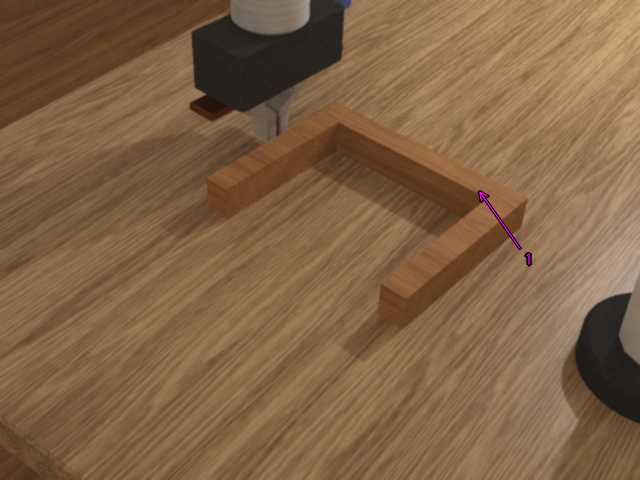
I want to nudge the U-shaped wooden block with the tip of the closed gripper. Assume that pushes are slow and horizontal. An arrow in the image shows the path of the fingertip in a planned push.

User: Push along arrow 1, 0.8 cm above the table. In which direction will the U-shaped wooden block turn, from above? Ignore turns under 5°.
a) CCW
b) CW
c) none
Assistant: a

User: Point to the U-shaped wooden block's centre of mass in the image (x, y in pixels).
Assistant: (382, 190)
